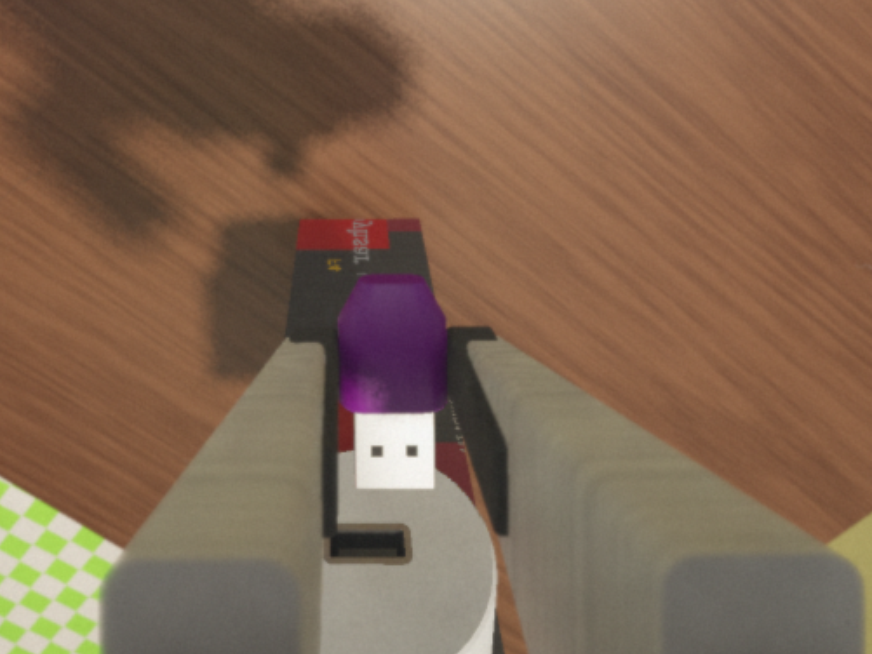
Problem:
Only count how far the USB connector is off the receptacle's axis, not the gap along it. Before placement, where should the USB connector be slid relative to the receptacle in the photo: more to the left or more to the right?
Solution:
It should be slid more to the left.

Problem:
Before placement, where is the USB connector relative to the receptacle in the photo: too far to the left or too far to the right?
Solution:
It's too far to the right.

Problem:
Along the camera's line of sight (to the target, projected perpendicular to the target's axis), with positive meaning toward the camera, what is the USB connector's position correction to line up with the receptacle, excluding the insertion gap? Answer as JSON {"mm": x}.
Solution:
{"mm": -2.8}

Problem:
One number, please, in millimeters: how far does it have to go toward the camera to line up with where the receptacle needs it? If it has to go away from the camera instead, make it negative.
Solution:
-2.8 mm

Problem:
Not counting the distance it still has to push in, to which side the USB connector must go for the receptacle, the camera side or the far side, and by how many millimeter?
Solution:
To the far side, 2.8 mm.

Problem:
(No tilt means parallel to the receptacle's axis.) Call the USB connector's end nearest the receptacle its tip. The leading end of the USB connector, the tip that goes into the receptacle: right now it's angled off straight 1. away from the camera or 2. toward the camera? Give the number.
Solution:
2

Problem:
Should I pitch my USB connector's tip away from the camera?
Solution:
Yes.

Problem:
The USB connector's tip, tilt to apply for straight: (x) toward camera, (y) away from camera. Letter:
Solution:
y
